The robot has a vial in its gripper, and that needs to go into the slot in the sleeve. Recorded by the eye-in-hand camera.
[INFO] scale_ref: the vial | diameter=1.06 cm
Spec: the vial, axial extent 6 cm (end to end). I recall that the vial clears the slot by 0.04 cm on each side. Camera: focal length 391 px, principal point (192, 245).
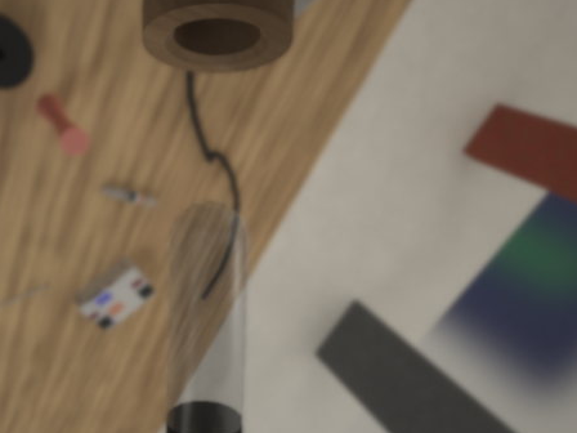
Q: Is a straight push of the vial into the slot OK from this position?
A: Yes. It's lined up and straight, so slide it straight in.
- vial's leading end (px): (210, 201)
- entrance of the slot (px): (216, 45)
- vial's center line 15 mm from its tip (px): (207, 312)
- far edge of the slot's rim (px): (215, 63)
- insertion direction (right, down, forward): [0.03, -1.00, -0.06]
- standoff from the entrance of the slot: 20.5 mm
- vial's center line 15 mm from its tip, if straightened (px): (207, 312)
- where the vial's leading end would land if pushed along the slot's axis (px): (214, 44)
